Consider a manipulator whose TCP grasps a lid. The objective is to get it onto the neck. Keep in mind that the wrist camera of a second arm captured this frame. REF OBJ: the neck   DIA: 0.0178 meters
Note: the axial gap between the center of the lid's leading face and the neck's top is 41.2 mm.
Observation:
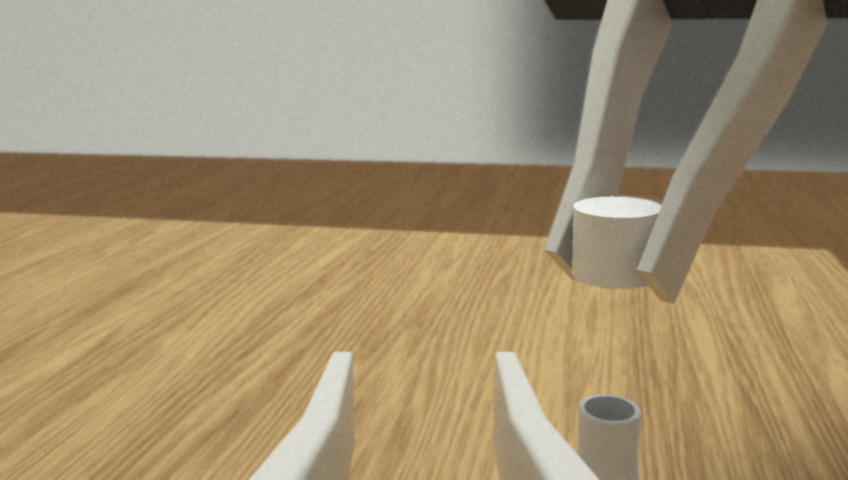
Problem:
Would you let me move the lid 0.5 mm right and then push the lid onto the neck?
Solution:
Yes. It's already straight, so go ahead.

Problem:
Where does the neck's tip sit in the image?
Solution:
[609, 408]

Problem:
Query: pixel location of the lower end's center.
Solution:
[614, 274]

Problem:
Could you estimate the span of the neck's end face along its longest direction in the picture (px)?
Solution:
63 px

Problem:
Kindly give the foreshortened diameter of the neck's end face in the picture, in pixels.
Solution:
29 px

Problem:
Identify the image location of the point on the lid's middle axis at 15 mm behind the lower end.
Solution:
[617, 222]

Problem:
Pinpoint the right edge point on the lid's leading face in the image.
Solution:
[658, 277]

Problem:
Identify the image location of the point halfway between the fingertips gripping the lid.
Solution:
[608, 276]

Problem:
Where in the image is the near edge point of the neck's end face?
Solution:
[608, 423]

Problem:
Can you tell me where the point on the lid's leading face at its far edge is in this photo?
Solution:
[615, 262]

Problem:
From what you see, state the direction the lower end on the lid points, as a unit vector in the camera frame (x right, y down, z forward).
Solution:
[0.03, 0.96, 0.28]

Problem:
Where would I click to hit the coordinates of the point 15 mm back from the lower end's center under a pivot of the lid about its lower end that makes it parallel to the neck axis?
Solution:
[617, 222]

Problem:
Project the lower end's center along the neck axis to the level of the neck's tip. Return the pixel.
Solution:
[607, 408]
